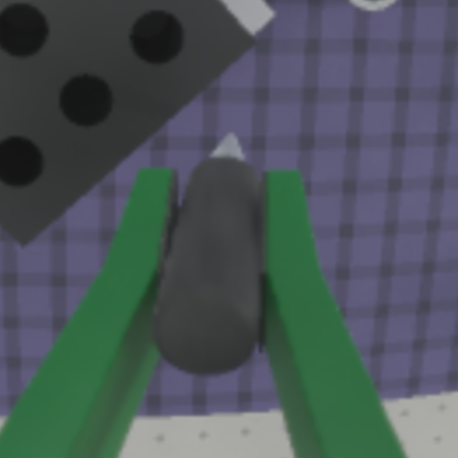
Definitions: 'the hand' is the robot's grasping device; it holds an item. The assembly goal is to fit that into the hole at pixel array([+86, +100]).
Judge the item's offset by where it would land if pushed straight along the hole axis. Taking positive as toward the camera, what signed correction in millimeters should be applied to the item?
+16.2 mm
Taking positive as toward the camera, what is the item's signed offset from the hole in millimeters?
-16.2 mm
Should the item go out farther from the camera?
No
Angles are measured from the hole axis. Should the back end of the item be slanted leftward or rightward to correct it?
It should be slanted rightward.
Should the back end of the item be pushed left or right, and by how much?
Right, 12°
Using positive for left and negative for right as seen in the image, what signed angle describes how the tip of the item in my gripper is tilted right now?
-12°
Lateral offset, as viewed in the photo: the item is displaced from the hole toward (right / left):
Right
